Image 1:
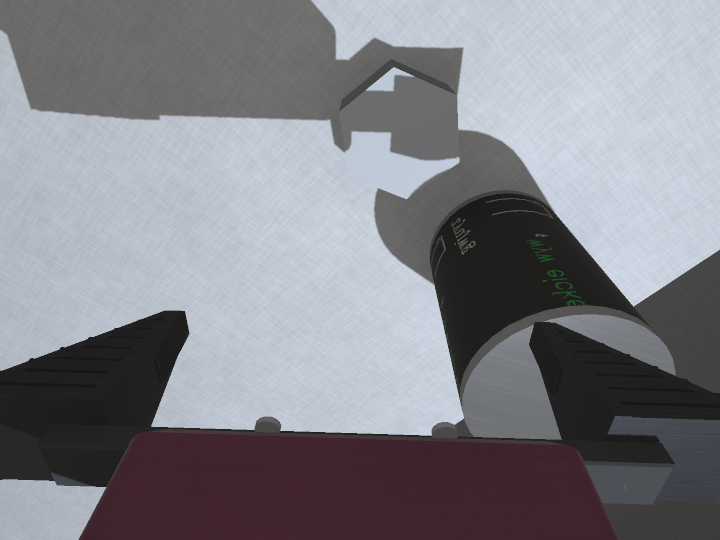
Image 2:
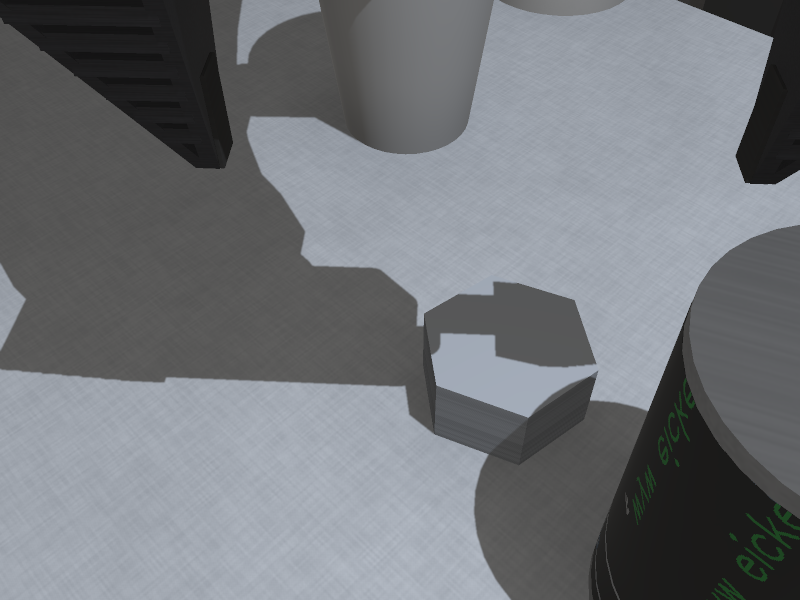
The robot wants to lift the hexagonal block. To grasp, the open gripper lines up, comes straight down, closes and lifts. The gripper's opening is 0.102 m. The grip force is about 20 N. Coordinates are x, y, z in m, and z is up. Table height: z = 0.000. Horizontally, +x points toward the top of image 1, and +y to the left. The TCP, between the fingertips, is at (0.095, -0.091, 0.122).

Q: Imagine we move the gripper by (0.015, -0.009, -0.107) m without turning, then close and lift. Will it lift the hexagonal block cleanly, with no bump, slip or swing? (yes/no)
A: yes

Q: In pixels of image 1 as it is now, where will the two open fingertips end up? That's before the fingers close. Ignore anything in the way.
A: (274, 162) and (488, 168)

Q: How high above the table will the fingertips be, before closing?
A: 0.015 m
